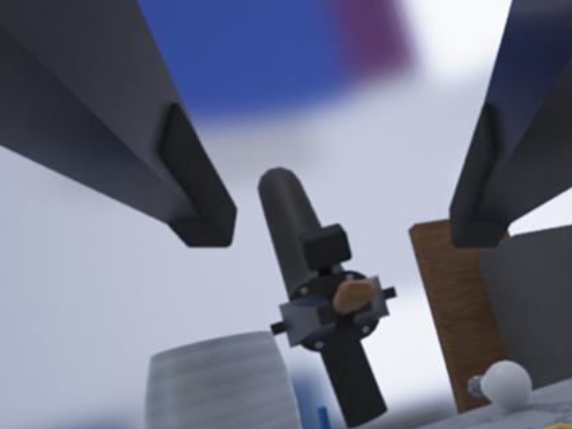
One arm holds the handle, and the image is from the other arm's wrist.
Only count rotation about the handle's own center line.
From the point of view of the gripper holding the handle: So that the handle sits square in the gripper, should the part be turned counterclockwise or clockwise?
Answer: Clockwise
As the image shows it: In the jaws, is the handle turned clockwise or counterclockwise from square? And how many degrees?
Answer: Clockwise, 15.9 deg
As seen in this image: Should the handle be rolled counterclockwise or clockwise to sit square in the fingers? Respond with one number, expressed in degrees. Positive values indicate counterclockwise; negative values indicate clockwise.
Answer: +15.9
